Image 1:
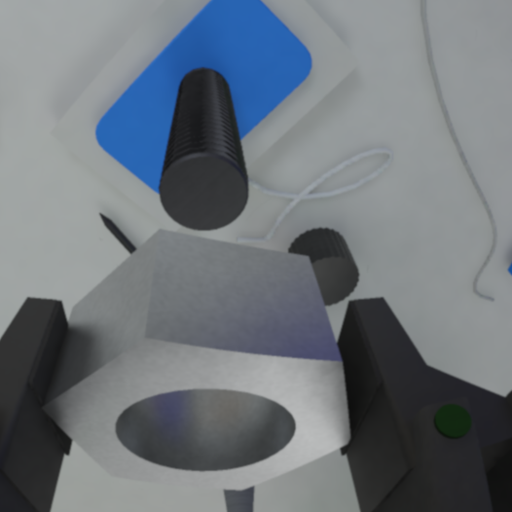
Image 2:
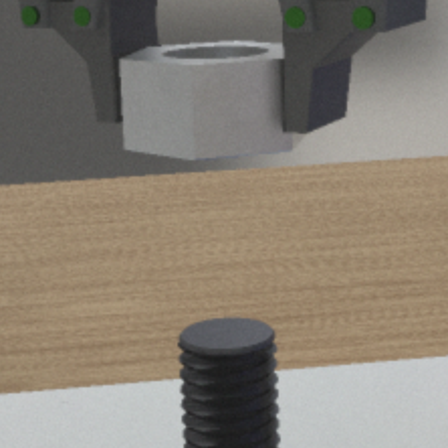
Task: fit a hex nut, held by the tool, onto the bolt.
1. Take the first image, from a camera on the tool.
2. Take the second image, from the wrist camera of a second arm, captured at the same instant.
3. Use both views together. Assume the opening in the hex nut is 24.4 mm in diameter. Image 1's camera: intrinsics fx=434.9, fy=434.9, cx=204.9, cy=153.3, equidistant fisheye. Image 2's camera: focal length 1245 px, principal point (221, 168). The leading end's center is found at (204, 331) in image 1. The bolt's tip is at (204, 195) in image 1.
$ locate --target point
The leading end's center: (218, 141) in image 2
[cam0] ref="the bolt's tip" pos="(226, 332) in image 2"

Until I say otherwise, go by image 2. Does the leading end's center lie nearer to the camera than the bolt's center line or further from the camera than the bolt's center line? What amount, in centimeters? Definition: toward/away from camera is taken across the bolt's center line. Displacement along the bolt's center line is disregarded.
0.00 cm

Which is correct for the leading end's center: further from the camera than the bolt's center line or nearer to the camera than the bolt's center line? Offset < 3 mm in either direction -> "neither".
neither
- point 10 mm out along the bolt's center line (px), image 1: (204, 216)
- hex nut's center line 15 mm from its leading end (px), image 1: (205, 405)
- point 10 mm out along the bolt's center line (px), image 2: (225, 292)
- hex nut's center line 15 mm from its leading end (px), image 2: (216, 75)
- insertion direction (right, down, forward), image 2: [0.04, 0.98, 0.21]
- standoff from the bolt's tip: 4.62 cm
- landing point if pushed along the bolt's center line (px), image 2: (227, 332)
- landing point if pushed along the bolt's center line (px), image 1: (204, 195)
